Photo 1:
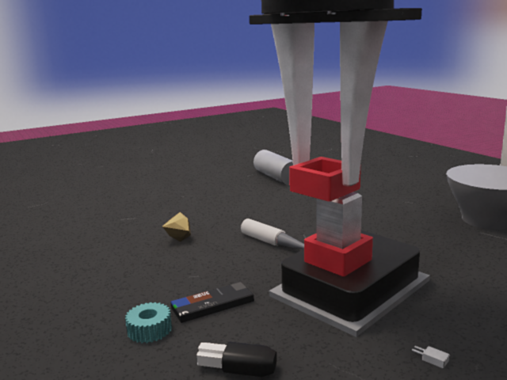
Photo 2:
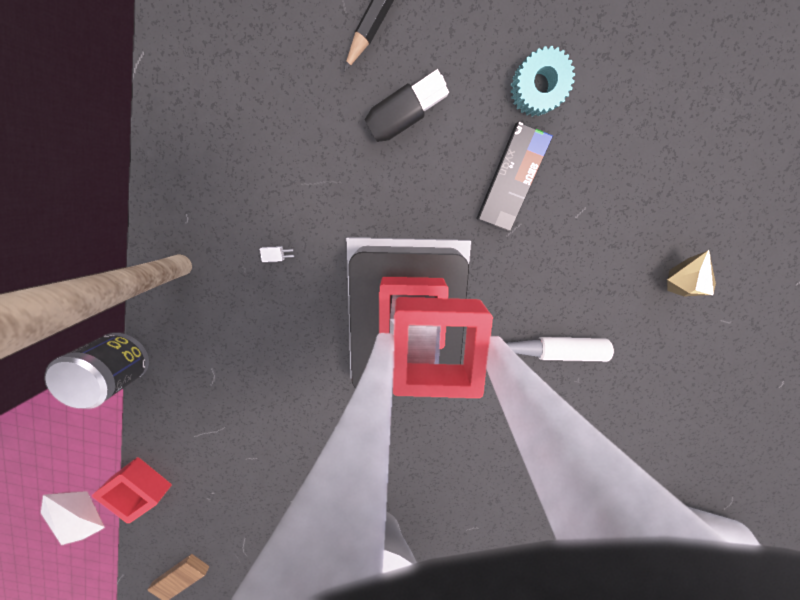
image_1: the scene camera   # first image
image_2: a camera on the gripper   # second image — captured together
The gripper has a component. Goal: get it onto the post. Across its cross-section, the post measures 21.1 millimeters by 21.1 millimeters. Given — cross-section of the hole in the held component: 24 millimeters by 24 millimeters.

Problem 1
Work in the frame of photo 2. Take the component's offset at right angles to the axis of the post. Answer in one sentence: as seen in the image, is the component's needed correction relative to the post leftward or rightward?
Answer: Its needed correction is leftward.
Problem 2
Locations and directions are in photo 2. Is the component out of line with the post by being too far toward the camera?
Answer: Yes
